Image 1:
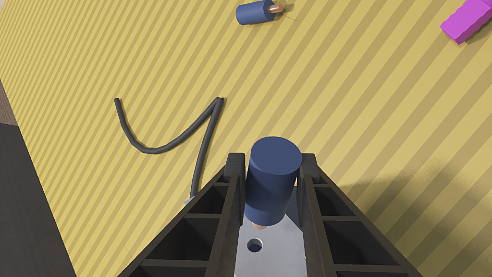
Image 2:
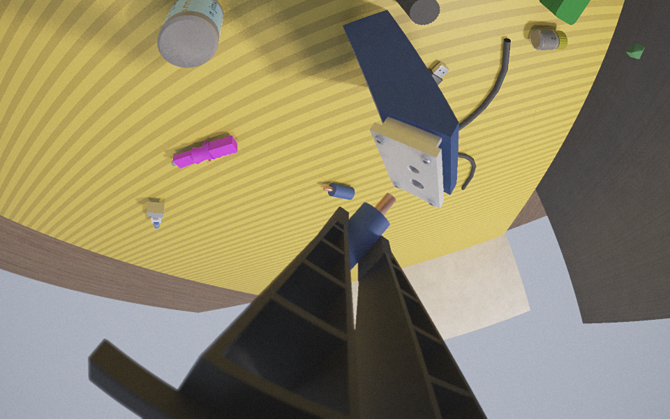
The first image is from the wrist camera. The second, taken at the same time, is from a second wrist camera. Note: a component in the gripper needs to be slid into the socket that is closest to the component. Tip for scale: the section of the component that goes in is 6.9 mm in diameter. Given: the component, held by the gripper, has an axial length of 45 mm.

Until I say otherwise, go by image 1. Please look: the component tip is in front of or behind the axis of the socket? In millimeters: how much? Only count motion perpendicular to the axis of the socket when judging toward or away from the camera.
In front, 1 mm
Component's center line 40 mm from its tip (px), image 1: (274, 164)
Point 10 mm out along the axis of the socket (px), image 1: (254, 233)
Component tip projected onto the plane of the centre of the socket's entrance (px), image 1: (260, 247)
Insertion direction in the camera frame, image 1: [0.04, 0.70, 0.71]
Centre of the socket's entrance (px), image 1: (254, 245)
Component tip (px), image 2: (391, 196)
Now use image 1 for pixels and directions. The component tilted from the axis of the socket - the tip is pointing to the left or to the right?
Left
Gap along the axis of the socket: 21 mm
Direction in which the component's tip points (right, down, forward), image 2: [0.67, -0.73, 0.14]
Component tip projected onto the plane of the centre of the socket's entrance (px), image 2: (410, 166)
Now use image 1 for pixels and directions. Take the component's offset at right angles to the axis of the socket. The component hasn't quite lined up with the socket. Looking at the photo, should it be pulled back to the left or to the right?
It should be pulled back to the left.
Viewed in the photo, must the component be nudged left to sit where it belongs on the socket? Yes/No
Yes
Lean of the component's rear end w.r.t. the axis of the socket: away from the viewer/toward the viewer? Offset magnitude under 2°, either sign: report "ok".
ok
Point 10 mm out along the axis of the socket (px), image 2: (404, 184)
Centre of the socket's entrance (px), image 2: (413, 169)
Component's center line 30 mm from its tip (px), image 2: (355, 238)
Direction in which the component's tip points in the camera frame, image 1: [-0.11, 0.69, 0.71]
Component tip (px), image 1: (260, 223)
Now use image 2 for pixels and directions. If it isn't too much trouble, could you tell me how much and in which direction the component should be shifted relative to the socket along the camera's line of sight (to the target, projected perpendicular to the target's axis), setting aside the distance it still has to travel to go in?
2 mm away from the camera
